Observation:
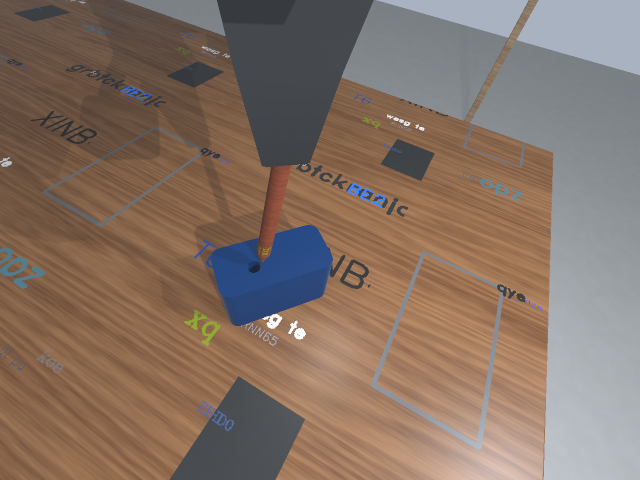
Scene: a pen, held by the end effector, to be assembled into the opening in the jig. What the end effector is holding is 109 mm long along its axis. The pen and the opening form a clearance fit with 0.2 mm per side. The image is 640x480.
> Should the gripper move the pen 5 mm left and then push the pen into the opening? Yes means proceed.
No. Tilt the pen's back end 8.7 degrees left and 2.5 degrees away from the camera, pivoting on its leading end. Then make that move, and push it straight in.
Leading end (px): (261, 263)
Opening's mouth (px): (253, 266)
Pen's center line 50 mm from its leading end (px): (271, 211)
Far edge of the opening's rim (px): (253, 261)
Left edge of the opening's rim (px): (246, 267)
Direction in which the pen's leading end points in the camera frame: [-0.26, 0.57, 0.78]
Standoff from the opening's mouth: 4 mm
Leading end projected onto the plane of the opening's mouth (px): (261, 266)
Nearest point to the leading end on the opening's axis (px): (253, 263)
